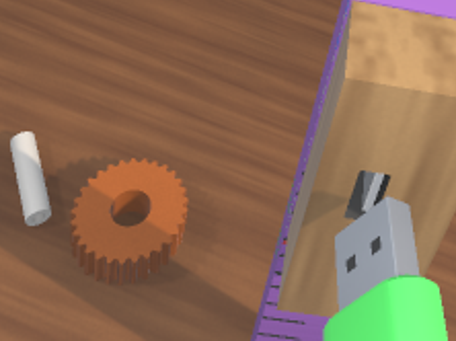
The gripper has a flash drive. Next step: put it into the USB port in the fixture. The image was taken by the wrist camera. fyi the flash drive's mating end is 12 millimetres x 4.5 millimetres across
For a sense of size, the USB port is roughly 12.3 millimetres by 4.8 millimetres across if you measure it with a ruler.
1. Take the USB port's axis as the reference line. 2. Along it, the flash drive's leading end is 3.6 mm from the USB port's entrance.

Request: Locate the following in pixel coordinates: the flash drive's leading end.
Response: [371, 219]
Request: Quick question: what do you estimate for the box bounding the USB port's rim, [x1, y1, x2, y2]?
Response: [343, 170, 391, 222]
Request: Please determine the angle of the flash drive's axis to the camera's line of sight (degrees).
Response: 60.4
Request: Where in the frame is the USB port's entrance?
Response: [366, 197]
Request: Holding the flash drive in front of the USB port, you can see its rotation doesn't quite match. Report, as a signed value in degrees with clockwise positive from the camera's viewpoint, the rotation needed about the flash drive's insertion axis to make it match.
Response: -28.9 degrees
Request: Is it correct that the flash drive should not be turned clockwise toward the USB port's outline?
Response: Yes
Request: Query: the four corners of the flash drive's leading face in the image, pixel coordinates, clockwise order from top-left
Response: [333, 235], [387, 194], [410, 203], [356, 243]
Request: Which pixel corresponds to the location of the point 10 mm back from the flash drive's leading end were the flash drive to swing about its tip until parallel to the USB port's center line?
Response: [368, 290]
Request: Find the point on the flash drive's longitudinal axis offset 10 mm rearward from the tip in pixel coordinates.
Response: [378, 291]
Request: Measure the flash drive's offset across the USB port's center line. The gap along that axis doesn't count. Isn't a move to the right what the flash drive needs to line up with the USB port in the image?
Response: No
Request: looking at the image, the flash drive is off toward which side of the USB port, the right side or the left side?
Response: the right side
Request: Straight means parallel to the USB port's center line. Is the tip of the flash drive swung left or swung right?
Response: It's swung left.
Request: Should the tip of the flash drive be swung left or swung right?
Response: It should be swung right.
